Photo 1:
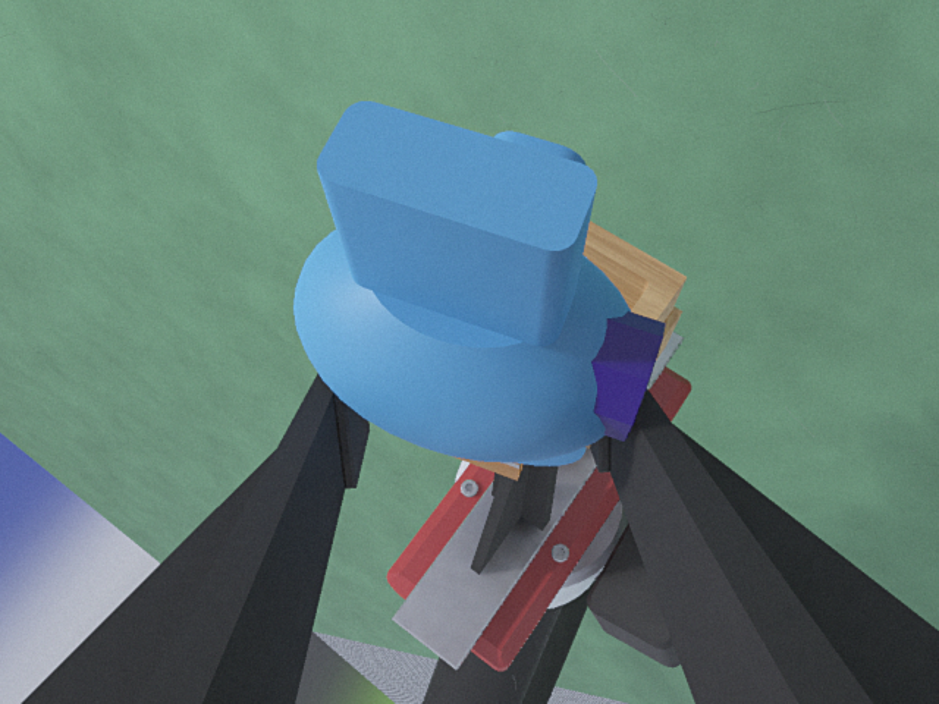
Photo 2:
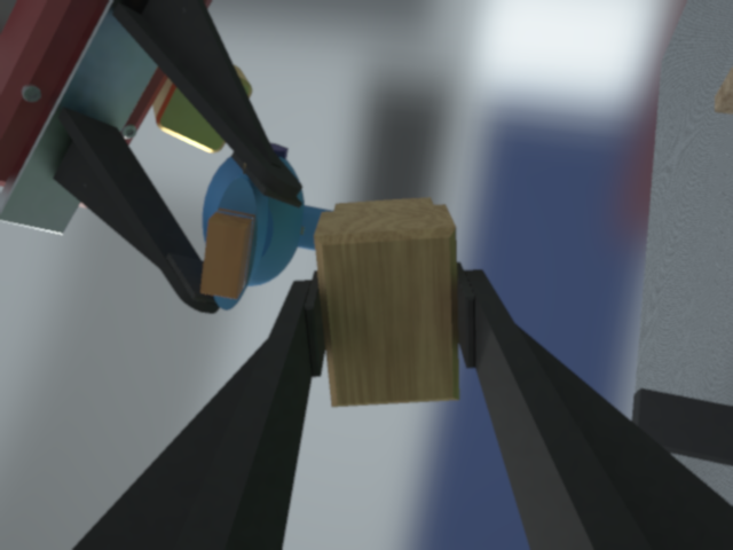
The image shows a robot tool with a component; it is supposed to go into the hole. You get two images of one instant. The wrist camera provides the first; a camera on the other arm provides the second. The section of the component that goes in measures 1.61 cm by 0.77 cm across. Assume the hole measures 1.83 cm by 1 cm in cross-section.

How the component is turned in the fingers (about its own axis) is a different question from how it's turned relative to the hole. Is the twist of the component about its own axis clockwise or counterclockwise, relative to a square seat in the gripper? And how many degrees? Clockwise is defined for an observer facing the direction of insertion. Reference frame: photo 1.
25° clockwise

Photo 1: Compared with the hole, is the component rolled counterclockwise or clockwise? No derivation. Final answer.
counterclockwise

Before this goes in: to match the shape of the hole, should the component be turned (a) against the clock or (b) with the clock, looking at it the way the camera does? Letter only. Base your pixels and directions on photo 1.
b

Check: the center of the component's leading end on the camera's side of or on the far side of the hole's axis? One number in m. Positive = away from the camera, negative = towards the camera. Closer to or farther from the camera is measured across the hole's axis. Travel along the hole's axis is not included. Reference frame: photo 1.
-0.0303

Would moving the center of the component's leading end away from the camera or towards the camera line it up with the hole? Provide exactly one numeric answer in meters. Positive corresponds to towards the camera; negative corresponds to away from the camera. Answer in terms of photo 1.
-0.0303
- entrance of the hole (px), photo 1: [586, 275]
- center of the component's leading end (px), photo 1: [473, 437]
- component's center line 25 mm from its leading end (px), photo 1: [469, 368]
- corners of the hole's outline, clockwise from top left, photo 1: [556, 226], [651, 282], [618, 327], [521, 268]
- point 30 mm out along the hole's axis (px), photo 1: [612, 155]
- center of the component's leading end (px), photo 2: [222, 261]
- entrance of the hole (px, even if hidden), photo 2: [387, 265]
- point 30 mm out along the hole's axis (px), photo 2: [384, 226]
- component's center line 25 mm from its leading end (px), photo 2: [246, 228]
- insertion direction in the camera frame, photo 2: [0.00, 0.35, -0.94]
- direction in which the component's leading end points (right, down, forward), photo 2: [0.00, 0.35, -0.94]
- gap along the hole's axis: 0.0029 m
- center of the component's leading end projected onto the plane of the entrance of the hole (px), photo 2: [218, 266]
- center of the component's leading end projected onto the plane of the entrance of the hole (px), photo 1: [474, 444]

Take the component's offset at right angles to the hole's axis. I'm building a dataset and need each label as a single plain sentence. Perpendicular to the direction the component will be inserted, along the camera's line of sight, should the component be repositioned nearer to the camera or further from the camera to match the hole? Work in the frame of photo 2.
It should be repositioned nearer to the camera.

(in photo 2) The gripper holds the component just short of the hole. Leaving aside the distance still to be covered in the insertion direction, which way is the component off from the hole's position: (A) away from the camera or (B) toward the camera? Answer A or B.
A
